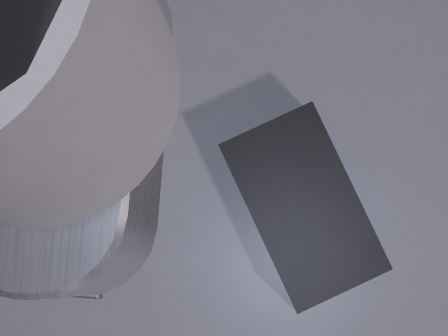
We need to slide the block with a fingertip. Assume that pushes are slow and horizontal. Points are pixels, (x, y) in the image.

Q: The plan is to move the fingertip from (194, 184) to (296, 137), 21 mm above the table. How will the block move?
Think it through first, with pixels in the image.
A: In the image, it goes mostly right.
The center of mass is at (304, 209).
The push's line passes above the center of mass.
Pushing right, above the center of mass, turns it clockwise.
Answer: It slides, and turns clockwise by about 40° (seen from above).
